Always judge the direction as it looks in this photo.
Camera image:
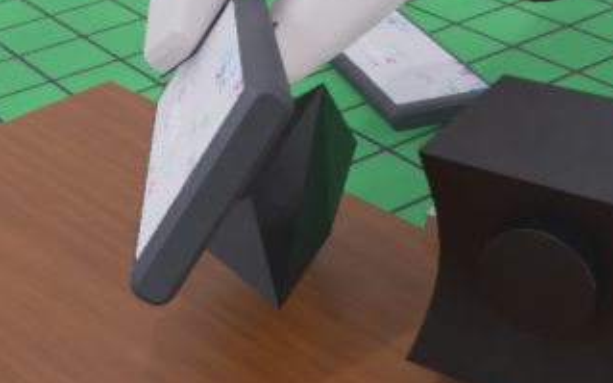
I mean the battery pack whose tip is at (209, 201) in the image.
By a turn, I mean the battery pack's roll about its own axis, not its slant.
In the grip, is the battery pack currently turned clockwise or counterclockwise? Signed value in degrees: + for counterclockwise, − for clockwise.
9
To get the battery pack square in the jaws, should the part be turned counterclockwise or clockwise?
Clockwise
